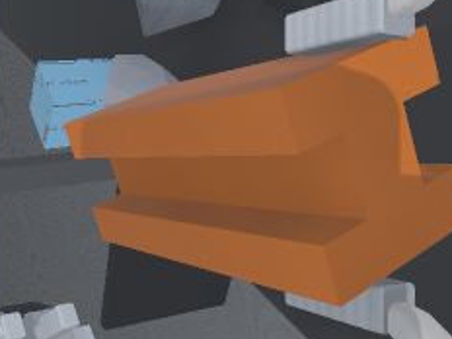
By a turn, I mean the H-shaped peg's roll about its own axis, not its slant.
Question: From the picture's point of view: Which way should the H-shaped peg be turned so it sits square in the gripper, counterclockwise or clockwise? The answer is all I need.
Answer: clockwise

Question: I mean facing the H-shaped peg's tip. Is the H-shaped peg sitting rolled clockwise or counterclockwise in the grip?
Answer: clockwise
